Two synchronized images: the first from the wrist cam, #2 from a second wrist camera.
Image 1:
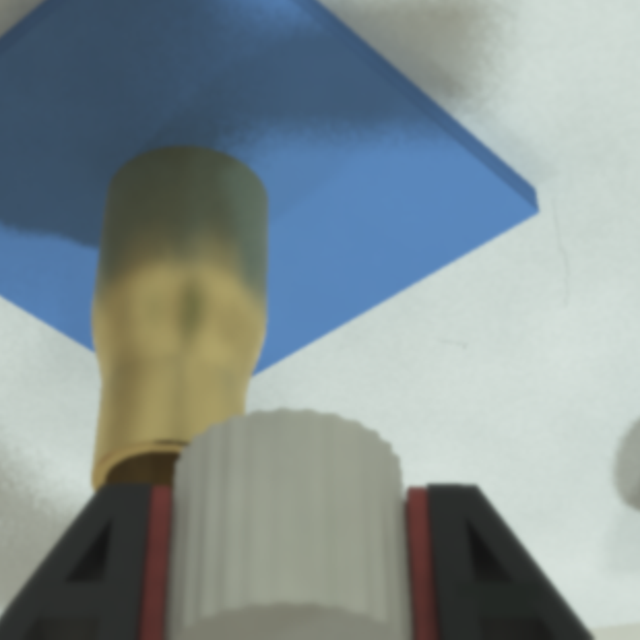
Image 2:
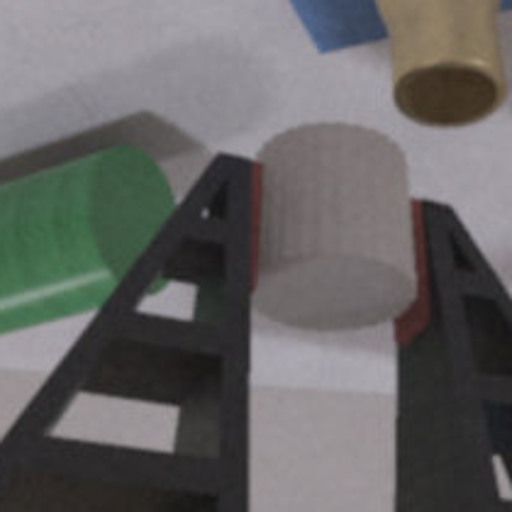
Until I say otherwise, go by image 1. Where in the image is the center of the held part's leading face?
(288, 474)

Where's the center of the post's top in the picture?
(167, 486)

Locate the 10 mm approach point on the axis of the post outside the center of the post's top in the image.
(159, 585)

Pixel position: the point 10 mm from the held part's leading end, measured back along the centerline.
(288, 583)

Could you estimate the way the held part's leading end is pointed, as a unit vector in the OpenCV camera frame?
[0.00, -0.69, 0.72]

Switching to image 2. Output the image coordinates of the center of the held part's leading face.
(330, 166)

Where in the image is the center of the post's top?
(450, 96)

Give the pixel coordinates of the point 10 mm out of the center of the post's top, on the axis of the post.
(458, 165)

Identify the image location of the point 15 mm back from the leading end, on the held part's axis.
(330, 280)

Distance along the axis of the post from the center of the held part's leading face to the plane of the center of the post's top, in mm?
6.1 mm

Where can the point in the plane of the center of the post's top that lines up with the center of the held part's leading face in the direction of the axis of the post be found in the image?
(330, 125)

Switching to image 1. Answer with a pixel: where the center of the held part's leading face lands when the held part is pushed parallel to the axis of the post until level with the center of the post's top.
(288, 414)

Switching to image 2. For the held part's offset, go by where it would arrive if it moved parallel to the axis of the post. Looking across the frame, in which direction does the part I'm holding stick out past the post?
To the left.

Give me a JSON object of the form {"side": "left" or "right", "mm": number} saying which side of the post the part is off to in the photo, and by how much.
{"side": "left", "mm": 15.4}

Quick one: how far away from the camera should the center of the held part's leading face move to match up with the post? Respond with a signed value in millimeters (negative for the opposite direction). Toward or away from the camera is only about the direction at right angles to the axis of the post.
-5.1

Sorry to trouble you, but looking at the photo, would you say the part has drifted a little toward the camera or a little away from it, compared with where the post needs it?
away

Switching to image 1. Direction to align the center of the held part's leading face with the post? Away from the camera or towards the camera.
Away

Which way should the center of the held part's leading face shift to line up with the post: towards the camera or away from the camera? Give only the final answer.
Away
